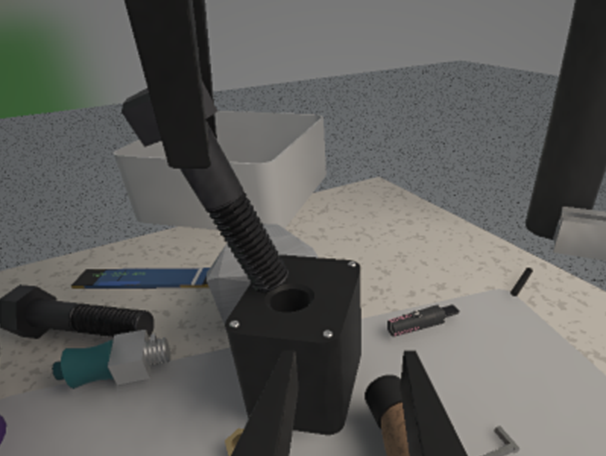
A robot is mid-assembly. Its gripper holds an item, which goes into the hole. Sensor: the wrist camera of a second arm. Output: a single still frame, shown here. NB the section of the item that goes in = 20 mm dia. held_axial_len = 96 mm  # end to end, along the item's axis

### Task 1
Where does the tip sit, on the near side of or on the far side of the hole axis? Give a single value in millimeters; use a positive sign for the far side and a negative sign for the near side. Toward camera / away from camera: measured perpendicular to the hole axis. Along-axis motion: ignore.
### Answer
12.4

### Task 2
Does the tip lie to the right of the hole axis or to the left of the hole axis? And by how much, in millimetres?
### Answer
7.7 mm left

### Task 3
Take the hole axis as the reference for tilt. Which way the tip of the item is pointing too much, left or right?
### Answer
It points too much to the right.
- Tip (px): (272, 280)
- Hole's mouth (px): (289, 297)
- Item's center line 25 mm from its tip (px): (248, 240)
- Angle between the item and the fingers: 23 deg
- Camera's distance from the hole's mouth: 21.7 cm
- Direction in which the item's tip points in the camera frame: [0.34, 0.72, 0.61]
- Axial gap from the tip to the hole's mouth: 3.1 mm
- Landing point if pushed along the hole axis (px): (272, 285)
